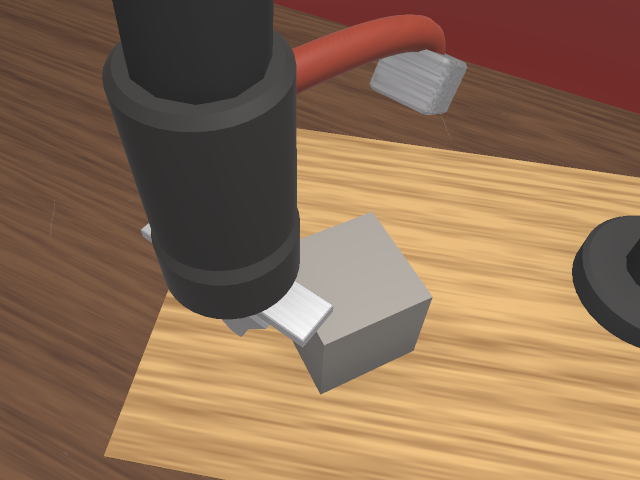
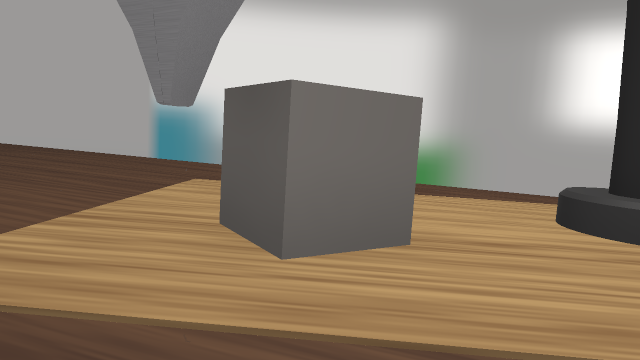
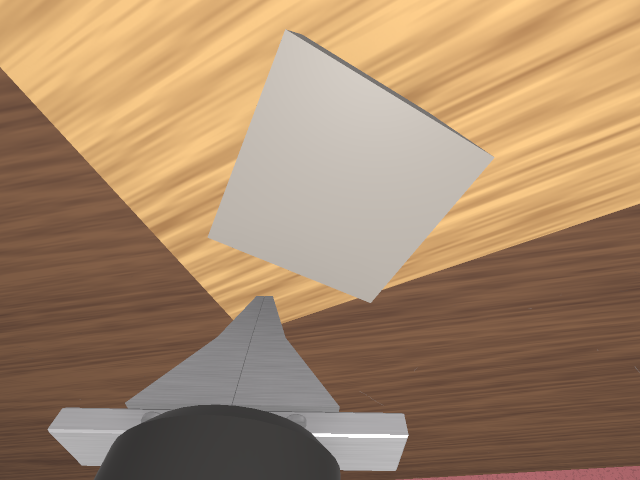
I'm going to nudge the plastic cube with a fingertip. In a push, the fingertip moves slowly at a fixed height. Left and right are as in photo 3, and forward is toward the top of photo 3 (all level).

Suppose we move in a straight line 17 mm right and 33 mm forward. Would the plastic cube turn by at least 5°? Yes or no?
No

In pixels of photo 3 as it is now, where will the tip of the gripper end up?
[305, 236]

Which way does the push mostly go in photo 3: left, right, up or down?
up

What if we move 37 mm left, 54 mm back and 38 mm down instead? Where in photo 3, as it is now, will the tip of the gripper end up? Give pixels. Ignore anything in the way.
[224, 322]

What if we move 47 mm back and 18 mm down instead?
[279, 341]
